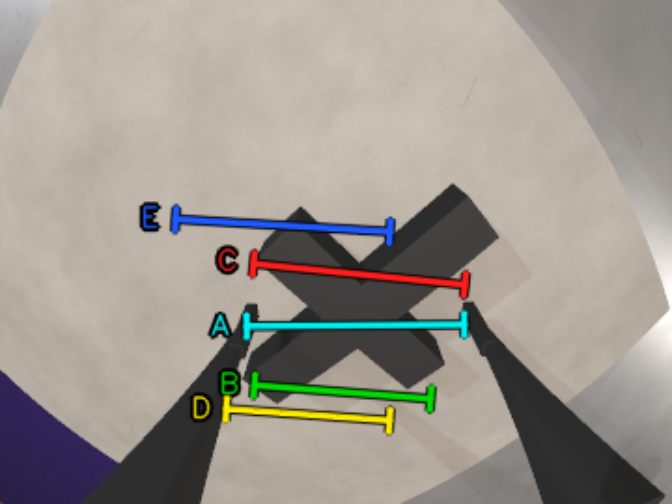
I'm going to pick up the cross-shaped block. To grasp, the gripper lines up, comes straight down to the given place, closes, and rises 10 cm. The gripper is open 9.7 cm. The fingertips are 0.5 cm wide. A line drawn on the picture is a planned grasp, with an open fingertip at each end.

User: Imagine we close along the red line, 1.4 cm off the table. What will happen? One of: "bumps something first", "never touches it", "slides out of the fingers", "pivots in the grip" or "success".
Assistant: success
